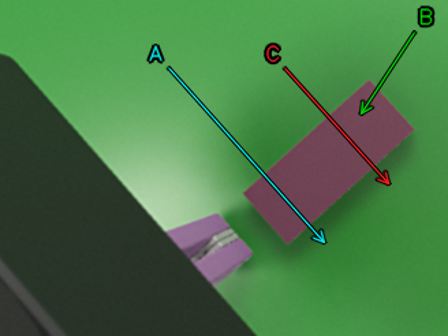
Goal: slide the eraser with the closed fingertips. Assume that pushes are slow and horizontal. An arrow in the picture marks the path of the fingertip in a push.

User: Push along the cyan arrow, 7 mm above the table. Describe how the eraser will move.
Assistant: It slides, and turns counterclockwise by about 55° (seen from above).
